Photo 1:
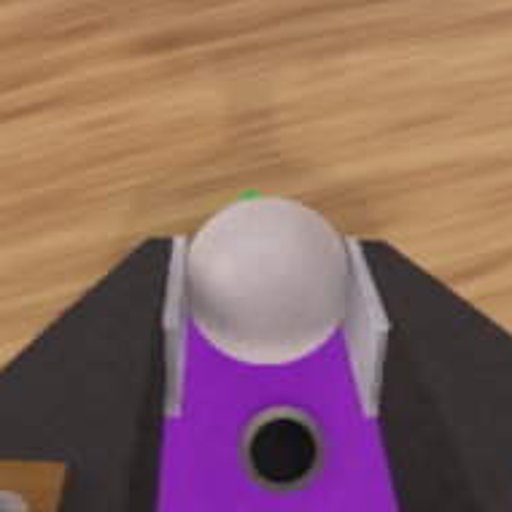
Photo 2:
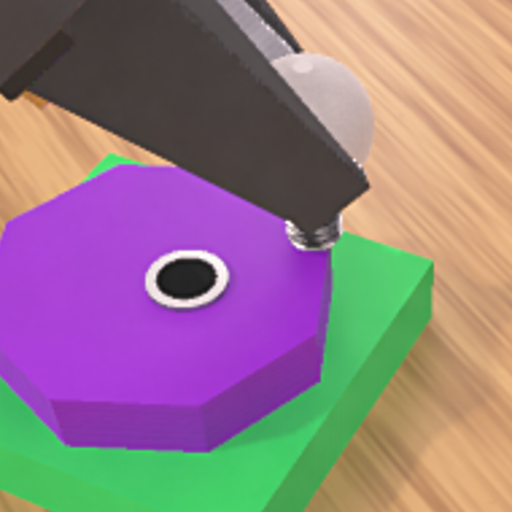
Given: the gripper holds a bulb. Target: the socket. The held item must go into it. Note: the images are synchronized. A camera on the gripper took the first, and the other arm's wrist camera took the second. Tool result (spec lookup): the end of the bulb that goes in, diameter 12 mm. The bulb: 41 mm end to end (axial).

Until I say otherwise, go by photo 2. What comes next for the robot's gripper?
Shift the bulb 27.9 mm to the left and 8.9 mm nearer to the camera. Then push it straight in.
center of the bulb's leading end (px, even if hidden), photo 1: (258, 301)
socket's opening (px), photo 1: (283, 450)
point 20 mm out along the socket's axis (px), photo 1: (292, 458)
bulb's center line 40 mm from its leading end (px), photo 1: (272, 268)
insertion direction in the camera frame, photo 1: [0.00, 0.13, 0.99]
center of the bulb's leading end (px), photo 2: (315, 234)
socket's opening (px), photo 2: (186, 278)
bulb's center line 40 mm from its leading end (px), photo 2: (302, 70)
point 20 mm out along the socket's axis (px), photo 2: (172, 201)
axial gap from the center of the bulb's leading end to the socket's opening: 0.1 mm
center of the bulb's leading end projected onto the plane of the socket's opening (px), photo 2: (315, 234)
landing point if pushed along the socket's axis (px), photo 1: (258, 301)
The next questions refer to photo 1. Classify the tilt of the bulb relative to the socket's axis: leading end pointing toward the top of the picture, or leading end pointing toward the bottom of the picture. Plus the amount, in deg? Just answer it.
0 deg
